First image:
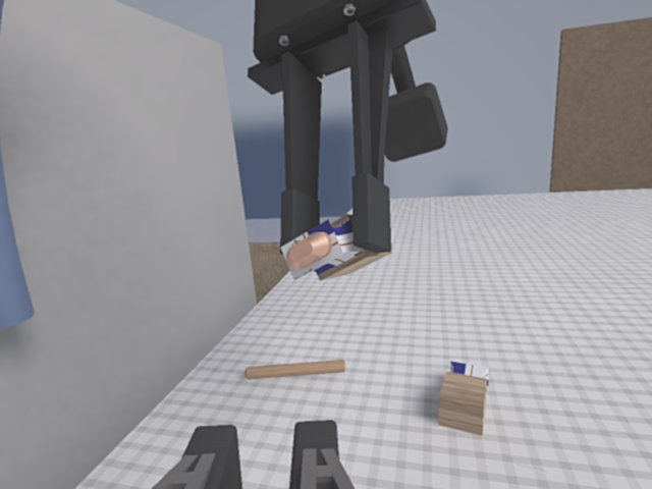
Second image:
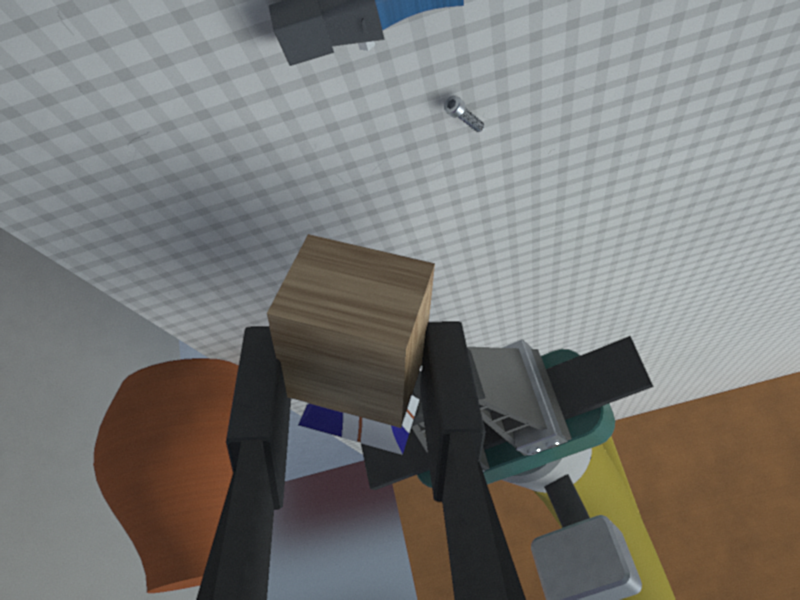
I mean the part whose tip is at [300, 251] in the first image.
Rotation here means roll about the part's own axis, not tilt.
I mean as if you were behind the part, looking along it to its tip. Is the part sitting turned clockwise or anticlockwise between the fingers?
clockwise

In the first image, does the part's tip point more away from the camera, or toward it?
toward

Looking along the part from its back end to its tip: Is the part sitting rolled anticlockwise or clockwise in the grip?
clockwise
